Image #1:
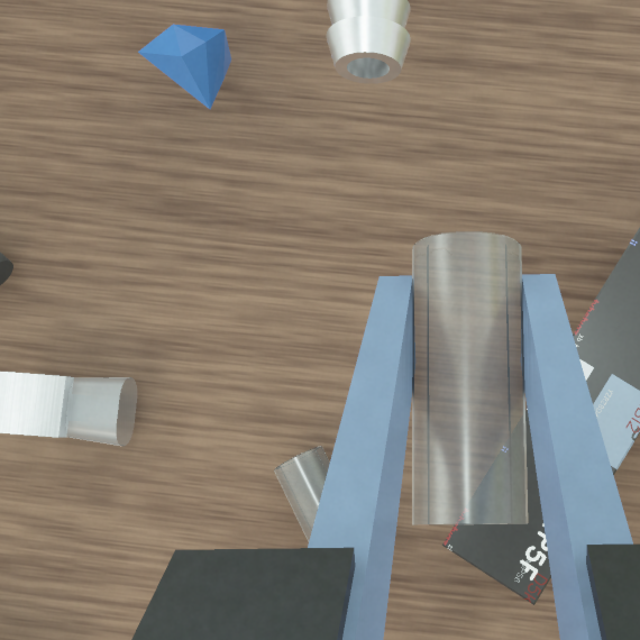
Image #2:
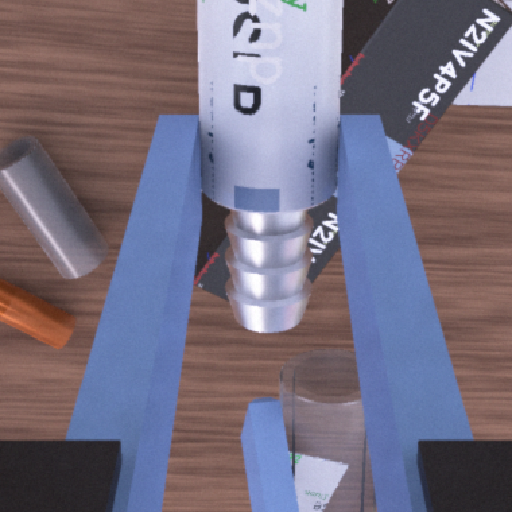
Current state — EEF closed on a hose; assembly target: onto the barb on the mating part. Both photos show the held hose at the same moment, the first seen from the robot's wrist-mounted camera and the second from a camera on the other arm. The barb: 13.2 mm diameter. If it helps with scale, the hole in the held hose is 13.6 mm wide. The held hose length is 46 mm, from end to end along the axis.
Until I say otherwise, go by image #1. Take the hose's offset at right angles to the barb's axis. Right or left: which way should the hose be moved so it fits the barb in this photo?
left

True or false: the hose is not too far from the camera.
False

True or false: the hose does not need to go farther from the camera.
True

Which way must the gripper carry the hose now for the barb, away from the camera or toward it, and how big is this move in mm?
Toward the camera, 17.2 mm.
